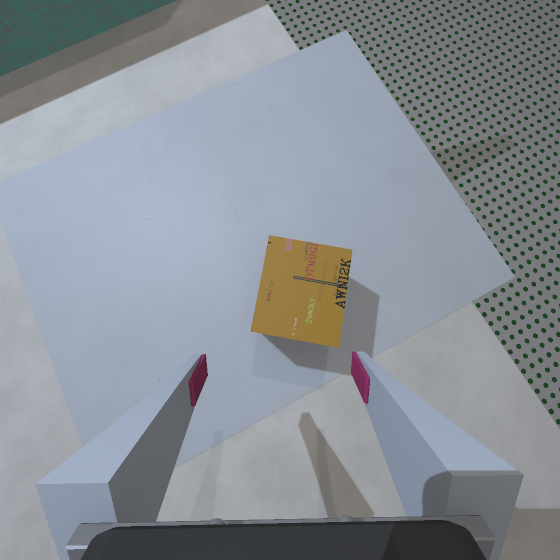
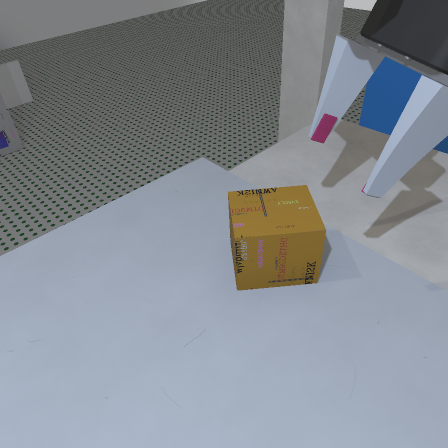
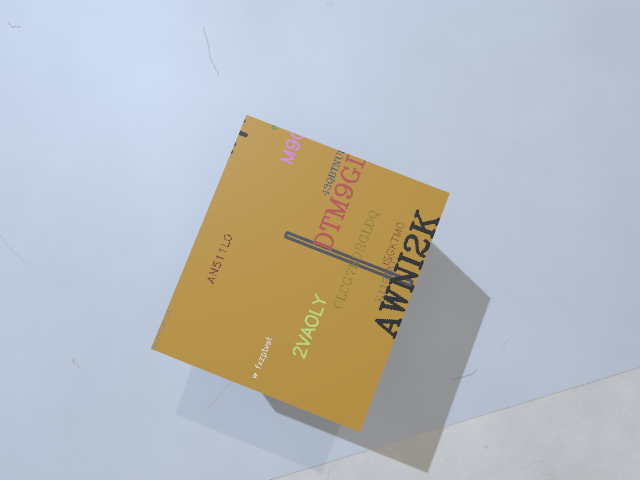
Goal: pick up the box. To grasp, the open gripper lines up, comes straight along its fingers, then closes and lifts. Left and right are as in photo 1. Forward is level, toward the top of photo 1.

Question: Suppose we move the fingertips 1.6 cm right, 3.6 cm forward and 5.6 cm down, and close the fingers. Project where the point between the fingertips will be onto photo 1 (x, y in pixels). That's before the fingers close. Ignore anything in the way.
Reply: [297, 310]

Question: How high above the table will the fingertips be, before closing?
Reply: 6.9 cm

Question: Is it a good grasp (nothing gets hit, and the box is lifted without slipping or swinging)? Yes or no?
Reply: Yes

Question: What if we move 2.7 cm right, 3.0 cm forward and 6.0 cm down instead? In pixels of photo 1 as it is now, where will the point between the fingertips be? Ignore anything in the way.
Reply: [310, 316]

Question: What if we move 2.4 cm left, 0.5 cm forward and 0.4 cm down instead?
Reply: [242, 353]
